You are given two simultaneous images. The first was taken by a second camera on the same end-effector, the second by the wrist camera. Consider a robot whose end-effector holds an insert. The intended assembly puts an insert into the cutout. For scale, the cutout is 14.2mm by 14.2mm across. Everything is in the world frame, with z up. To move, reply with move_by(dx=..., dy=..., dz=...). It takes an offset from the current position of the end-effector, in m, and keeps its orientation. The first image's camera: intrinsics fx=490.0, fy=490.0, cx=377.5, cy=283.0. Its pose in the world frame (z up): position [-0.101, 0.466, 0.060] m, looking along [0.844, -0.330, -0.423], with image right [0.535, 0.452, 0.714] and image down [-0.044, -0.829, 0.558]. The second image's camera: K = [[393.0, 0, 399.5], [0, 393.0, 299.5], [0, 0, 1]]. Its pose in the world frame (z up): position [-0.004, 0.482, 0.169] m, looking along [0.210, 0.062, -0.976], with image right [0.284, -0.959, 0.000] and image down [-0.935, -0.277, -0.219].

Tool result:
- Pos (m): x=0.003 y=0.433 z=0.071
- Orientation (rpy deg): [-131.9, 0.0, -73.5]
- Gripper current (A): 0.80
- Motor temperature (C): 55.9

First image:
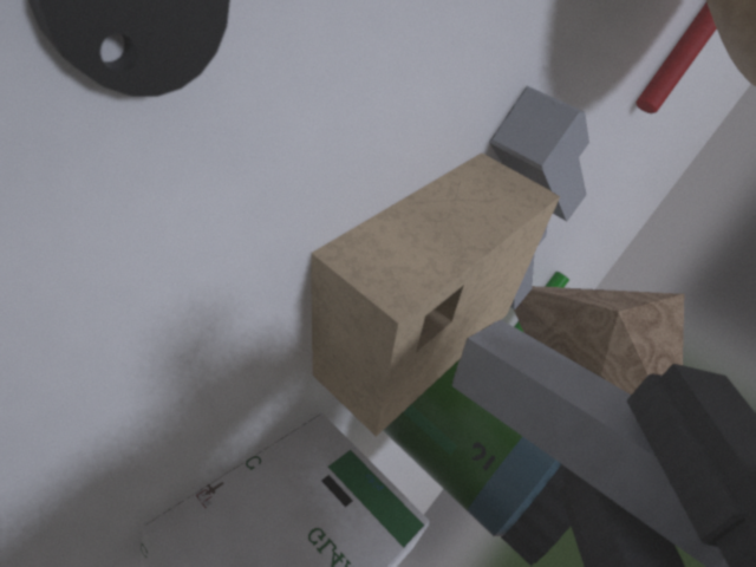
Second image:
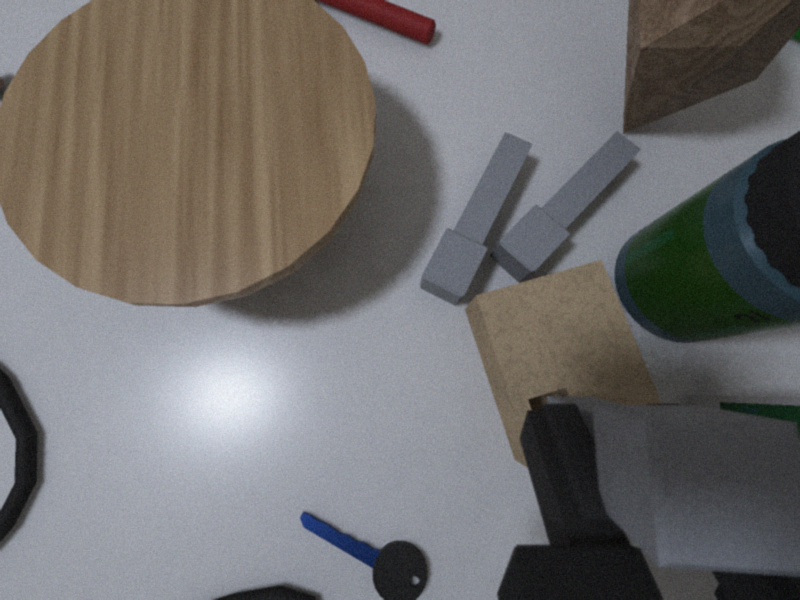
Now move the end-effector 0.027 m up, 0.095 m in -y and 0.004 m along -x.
move_by(dx=-0.004, dy=-0.095, dz=0.027)

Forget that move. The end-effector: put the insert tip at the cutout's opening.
move_by(dx=0.000, dy=0.001, dz=-0.011)
